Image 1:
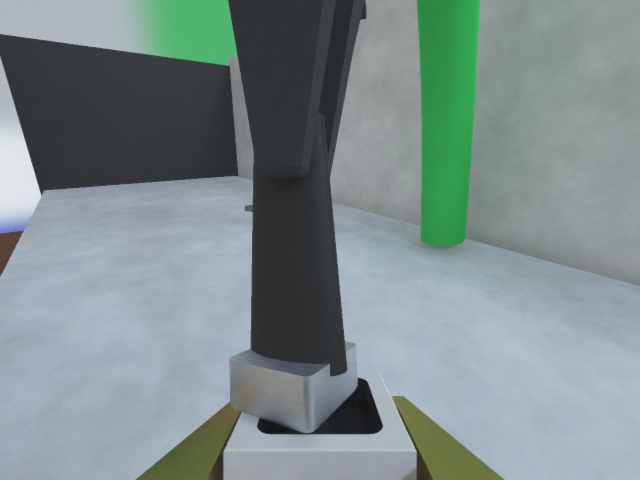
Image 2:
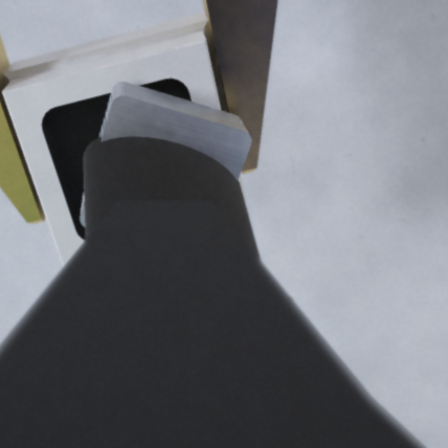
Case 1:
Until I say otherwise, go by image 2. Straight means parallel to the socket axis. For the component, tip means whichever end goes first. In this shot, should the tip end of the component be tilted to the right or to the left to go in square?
It should be tilted to the right.
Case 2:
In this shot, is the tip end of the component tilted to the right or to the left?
It's tilted to the left.
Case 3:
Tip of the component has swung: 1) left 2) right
1
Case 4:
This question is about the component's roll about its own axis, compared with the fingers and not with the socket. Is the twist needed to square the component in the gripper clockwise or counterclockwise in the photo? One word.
counterclockwise
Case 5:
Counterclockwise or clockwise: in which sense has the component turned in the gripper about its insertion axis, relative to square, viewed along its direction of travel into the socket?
Clockwise
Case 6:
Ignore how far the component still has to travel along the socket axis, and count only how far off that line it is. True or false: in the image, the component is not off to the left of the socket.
True
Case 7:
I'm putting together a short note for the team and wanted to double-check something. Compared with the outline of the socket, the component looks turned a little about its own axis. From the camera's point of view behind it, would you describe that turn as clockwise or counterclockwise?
Clockwise
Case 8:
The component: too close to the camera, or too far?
Too close
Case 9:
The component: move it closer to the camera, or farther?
Farther
